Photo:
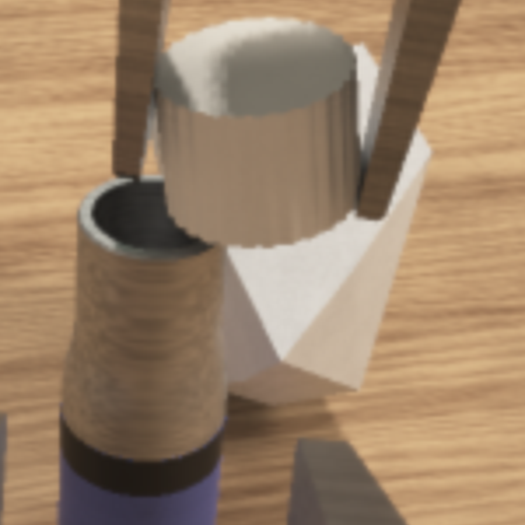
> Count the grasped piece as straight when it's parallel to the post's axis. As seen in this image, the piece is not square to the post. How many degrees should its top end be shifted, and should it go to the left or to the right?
9 degrees, to the right
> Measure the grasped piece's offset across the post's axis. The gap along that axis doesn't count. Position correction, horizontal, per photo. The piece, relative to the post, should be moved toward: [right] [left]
Left
